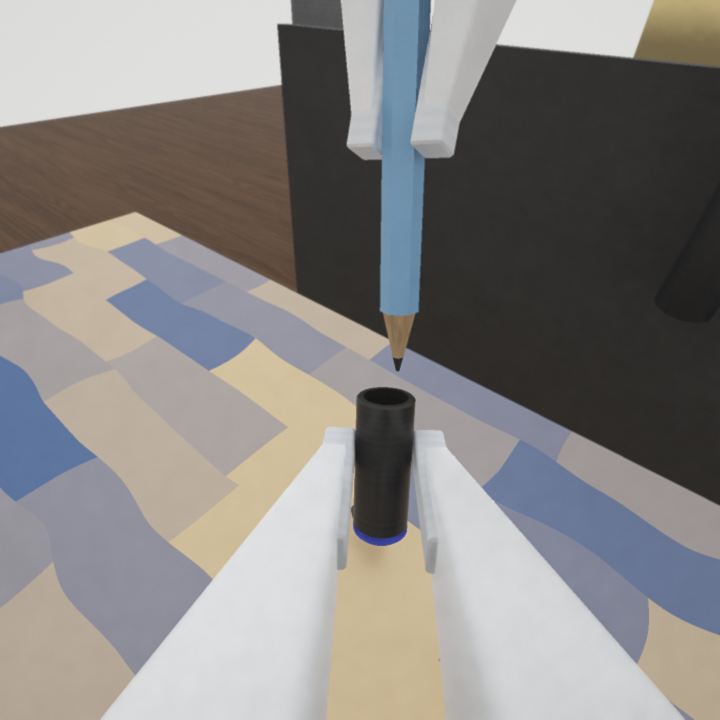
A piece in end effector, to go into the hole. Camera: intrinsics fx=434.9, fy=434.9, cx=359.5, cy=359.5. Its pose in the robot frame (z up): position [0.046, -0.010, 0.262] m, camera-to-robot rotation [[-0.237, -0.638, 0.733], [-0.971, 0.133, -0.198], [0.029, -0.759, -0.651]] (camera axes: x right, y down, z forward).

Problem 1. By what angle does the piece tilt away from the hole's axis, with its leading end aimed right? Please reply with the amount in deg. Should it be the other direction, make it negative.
1
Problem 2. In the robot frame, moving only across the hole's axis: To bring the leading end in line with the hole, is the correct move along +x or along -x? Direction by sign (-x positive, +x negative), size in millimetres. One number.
12
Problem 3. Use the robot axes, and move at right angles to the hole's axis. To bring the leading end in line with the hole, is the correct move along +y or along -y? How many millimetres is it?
+y, 7 mm
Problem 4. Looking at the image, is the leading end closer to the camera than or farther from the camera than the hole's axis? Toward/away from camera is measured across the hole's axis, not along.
Farther
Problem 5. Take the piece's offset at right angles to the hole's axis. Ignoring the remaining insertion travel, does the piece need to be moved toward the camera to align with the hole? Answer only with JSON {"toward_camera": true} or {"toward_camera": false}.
{"toward_camera": true}
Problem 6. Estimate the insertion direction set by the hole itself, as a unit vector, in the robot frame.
[-0.40, 0.10, -0.91]
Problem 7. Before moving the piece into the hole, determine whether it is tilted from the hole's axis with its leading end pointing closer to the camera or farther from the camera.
Farther
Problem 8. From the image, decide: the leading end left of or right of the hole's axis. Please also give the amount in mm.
Right, 2 mm
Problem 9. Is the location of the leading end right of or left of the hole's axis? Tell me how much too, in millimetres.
Right, 2 mm
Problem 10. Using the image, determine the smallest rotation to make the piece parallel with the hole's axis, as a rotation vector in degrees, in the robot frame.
[2, 3, -1]
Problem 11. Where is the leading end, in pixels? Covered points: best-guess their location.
x=397, y=370
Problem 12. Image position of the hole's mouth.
x=386, y=396
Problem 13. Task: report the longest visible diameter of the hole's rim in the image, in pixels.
46 px
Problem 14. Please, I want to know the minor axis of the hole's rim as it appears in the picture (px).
16 px
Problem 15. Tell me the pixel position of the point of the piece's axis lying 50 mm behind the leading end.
x=403, y=154
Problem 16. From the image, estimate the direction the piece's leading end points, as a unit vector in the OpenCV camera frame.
[0.00, 0.94, 0.33]
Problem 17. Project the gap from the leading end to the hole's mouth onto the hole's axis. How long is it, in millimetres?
1 mm
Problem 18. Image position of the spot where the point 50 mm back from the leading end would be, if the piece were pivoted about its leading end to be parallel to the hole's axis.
x=408, y=156
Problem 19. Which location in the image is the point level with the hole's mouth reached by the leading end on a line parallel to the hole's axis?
x=397, y=376
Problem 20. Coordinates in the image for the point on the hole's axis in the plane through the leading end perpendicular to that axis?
x=386, y=390
